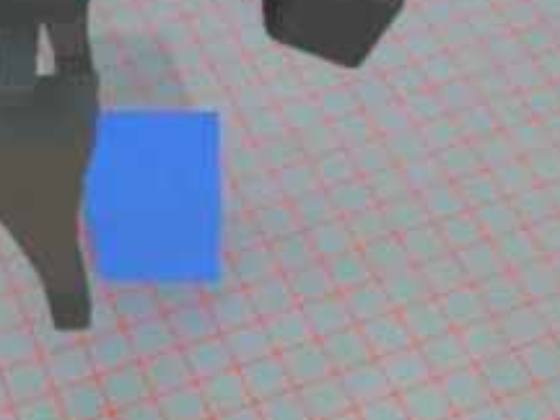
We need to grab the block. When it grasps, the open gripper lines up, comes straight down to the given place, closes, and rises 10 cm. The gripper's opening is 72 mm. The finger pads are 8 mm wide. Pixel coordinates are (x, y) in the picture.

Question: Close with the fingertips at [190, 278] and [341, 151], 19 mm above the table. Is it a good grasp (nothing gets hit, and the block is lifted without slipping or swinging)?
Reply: No.
